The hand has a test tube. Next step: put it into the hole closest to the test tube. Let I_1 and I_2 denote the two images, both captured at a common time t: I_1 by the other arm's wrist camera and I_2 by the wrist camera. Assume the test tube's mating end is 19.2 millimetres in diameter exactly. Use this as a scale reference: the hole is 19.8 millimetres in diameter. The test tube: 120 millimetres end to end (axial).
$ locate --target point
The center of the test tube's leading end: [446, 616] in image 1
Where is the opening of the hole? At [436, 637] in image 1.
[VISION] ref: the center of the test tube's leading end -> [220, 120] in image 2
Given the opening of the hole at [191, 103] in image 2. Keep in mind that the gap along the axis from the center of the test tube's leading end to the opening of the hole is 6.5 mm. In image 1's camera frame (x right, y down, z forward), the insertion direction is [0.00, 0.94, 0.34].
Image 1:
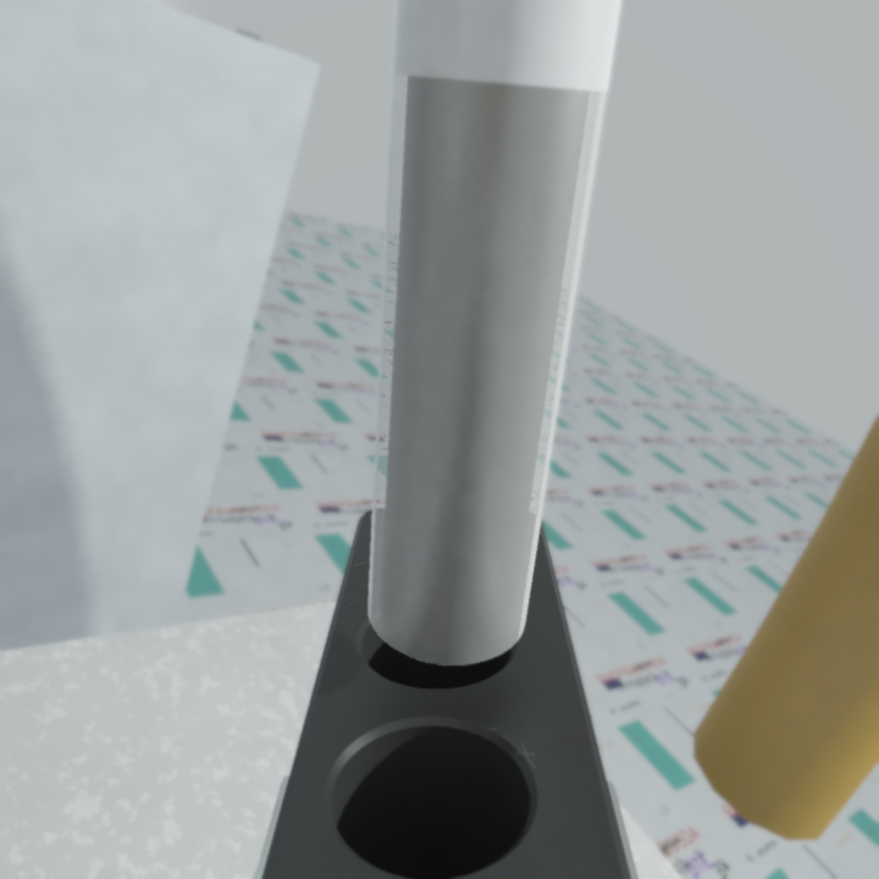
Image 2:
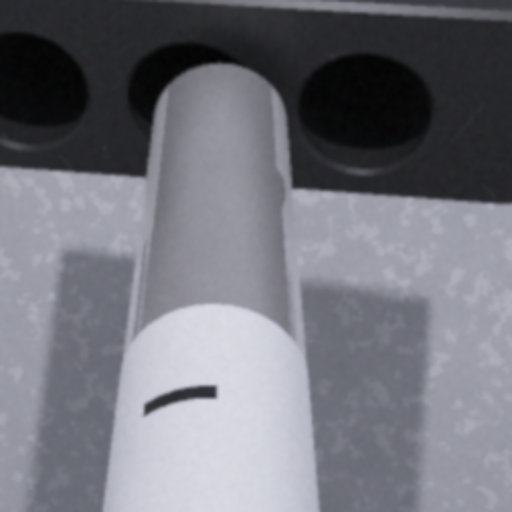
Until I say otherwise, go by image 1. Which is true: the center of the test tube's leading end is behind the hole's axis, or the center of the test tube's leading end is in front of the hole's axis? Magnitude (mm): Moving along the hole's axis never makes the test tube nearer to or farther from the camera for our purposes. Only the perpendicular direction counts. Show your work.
Image 1: tip at [446, 616], hole at [436, 637]
Image 2: tip at [220, 120], hole at [191, 103]
Let g be the gap along the axis, d the offset away from image 1's camera, and s the offset to the right in image 1
s ≈ 1.2 mm
In image 1 it looks 2.5 mm out along the axis: 0.83 g + 0.56 d = 2.5
In image 2 it looks 4.7 mm across the axis (right is positive): -0.97 d - 0.22 s = 4.7
Solving: g = 6.5 mm, d = -5.1 mm
Answer: in front, 5.1 mm

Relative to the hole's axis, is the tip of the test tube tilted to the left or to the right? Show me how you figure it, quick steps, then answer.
Tip at [446, 616]
50 mm back along its center line: [487, 193]
If it were straight, that would be at [449, 187]
The difference has a component of 36.4 px to the right
At about 10.23 px/mm, that's 36.4 / 10.23 = 3.6 mm
Its rear end leans asin(3.6 / 50) = 4° that way, so its tip points to the left
Answer: left
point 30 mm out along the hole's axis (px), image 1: [437, 421]
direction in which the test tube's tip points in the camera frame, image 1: [-0.08, 0.90, 0.42]
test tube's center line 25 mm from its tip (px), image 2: [218, 209]
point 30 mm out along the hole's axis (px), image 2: [161, 218]
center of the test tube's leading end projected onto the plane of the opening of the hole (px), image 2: [224, 98]
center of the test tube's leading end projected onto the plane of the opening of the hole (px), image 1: [445, 661]
